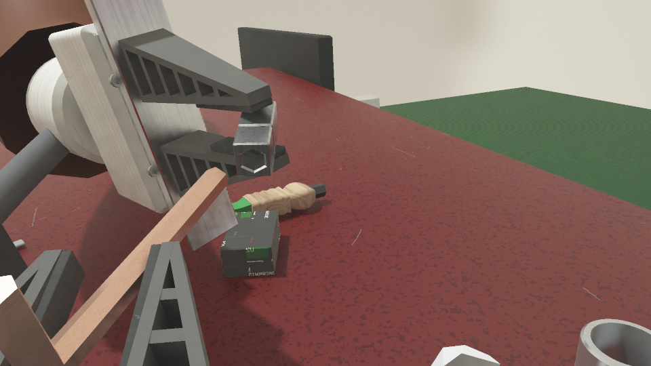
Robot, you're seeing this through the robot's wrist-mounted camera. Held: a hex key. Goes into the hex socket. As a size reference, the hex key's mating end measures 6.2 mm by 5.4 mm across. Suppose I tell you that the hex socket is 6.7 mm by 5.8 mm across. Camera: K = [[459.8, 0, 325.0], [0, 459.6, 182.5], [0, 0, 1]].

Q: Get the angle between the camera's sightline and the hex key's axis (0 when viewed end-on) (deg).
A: 47
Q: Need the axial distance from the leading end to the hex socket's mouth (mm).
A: 2
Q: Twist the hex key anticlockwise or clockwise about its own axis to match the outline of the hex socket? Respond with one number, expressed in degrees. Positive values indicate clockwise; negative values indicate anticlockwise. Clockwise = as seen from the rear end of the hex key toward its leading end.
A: 0
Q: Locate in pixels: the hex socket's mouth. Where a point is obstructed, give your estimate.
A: (252, 160)
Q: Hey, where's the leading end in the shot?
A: (218, 176)
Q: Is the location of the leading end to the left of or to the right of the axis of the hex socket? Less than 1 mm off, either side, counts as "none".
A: Left
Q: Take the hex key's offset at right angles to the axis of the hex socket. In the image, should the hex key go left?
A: No
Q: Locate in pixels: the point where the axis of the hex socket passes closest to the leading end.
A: (251, 166)
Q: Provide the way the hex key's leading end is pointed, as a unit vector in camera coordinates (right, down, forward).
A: [0.31, -0.57, 0.76]
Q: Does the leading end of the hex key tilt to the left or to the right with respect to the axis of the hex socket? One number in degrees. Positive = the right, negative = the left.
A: 18
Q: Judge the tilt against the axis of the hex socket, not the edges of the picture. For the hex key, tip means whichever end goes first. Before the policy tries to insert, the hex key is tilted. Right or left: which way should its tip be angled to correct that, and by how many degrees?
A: Left, 18 degrees
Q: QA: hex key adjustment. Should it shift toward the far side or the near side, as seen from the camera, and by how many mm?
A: Near side, 6 mm
